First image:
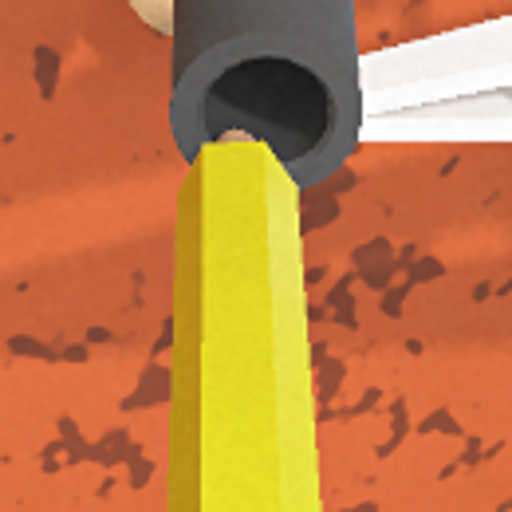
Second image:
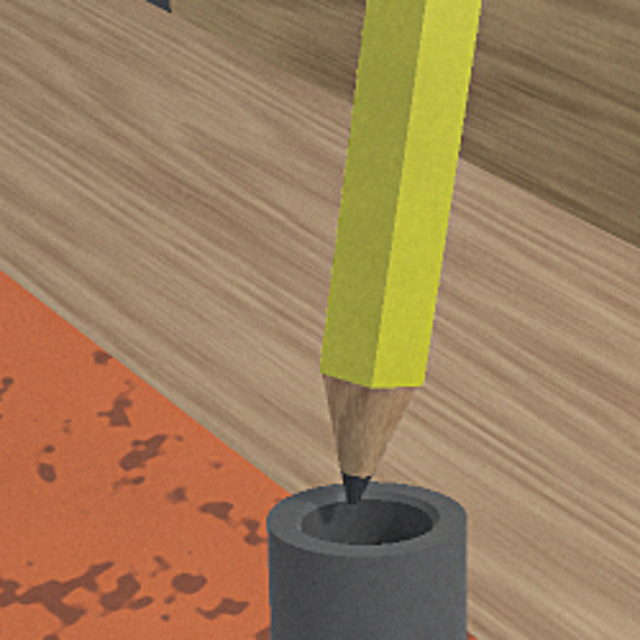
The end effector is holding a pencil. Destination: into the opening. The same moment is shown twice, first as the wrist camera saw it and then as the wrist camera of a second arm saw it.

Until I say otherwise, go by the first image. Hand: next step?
Tilt the pencil's back end 8° to the far side, pivoting on its leading end. Move the pencil 2.8 mm right and 1.4 mm to the near side. Then guide it straight in.
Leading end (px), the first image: (235, 130)
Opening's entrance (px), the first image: (266, 116)
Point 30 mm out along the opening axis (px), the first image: (271, 313)
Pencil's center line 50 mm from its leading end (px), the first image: (241, 412)
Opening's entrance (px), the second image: (366, 516)
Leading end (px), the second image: (352, 502)
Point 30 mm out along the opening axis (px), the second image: (361, 175)
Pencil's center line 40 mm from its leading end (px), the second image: (415, 50)
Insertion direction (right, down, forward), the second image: [0.02, 0.96, 0.29]
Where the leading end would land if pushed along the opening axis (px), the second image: (352, 505)
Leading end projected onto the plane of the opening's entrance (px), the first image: (235, 129)
